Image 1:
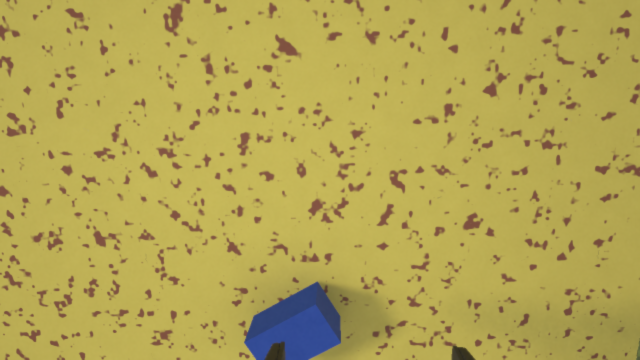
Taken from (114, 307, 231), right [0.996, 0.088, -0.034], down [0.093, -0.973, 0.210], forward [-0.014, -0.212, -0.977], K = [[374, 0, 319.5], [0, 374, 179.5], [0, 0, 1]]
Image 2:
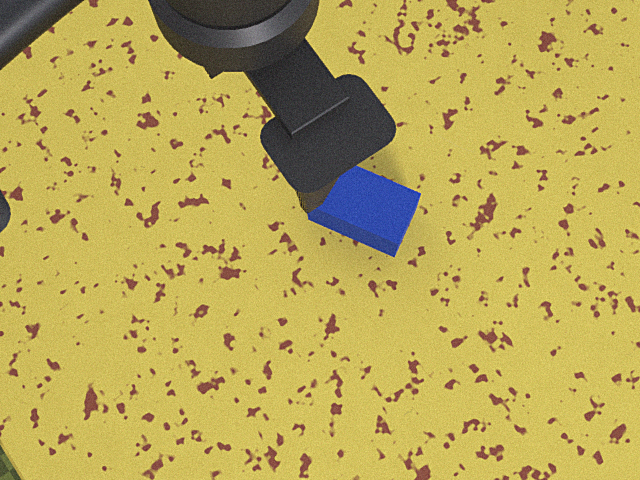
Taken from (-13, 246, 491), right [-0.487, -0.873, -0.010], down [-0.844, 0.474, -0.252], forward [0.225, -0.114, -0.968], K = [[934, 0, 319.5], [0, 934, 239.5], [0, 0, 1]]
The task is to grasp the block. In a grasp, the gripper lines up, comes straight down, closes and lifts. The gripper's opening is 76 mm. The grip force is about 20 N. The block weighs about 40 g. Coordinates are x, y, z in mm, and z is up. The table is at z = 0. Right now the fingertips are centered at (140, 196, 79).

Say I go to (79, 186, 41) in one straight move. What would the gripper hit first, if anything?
Nothing
